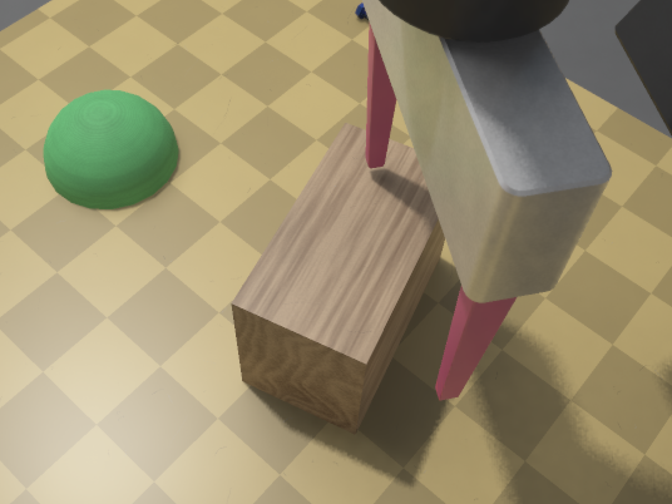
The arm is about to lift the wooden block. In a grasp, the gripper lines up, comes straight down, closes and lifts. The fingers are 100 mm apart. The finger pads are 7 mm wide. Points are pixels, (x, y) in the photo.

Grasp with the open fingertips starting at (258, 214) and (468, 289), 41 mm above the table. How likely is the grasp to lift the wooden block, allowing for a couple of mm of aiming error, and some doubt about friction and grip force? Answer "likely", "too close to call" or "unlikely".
likely
